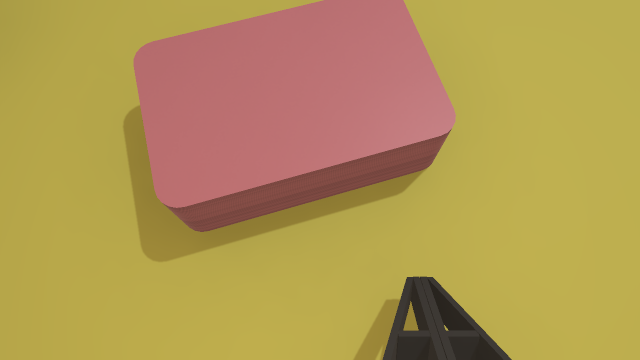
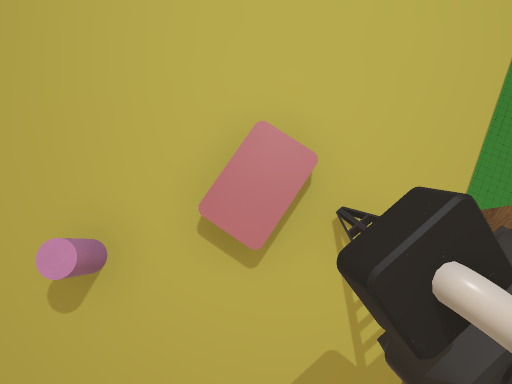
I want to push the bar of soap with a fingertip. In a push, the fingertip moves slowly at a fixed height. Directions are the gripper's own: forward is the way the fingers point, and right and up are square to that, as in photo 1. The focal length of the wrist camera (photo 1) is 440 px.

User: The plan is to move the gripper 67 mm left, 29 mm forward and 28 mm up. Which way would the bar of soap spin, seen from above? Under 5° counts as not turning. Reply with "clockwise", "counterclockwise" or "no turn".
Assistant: clockwise

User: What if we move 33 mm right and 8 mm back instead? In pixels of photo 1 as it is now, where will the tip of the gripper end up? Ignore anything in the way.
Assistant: (553, 309)

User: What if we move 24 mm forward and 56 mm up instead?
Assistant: (419, 67)
